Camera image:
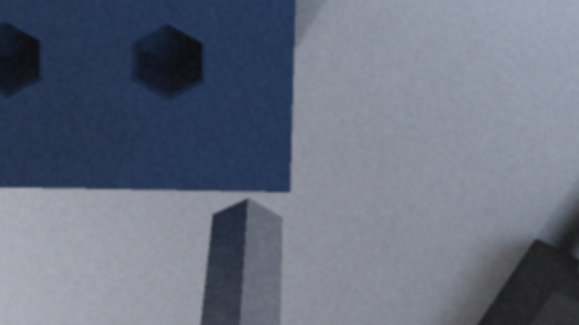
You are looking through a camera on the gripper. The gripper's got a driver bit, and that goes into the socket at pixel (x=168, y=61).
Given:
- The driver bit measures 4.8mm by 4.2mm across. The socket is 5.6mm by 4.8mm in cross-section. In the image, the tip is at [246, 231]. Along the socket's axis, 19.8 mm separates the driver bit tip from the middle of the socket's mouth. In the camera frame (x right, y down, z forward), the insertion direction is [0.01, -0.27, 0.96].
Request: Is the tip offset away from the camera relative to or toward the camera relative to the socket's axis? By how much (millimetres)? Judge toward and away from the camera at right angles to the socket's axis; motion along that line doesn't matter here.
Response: away, 2.3 mm

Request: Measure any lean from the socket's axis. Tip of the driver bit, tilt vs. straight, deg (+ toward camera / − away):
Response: 2°

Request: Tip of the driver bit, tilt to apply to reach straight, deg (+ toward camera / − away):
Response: -2°
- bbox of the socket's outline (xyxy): [135, 27, 202, 95]
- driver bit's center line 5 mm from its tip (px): [244, 276]
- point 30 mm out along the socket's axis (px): [138, 280]
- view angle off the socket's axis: 23 degrees
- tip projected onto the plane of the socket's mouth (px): [247, 96]
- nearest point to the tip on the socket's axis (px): [151, 189]
